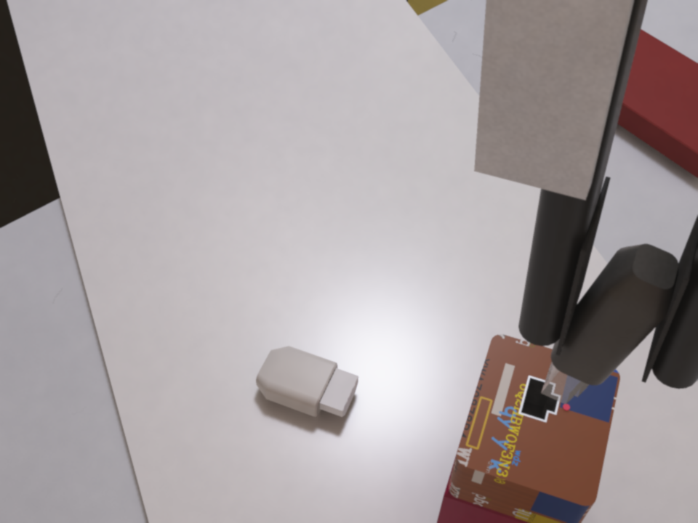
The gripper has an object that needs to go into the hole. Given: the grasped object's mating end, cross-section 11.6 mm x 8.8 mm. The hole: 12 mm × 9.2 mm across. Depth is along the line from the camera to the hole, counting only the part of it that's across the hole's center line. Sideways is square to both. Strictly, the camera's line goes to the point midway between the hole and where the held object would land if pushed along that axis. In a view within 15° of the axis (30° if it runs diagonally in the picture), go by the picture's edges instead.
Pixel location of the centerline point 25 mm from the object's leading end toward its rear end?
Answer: (598, 334)
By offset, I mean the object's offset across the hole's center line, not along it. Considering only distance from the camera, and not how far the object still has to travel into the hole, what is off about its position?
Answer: It is too close to the camera
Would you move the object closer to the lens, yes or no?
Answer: No
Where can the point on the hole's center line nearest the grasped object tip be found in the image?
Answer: (561, 337)
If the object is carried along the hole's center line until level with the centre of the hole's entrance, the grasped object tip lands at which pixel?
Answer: (534, 438)
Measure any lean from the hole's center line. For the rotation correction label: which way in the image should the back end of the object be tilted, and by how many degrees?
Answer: Left, 9°
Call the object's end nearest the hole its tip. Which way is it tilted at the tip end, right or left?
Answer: left
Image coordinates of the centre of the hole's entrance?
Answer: (537, 398)
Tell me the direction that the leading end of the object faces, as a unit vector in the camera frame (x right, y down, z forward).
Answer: [-0.15, 0.53, 0.84]
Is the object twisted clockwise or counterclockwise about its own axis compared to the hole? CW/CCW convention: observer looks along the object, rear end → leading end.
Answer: Clockwise
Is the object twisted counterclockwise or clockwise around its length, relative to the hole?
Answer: Clockwise
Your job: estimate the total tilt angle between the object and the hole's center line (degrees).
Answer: 9
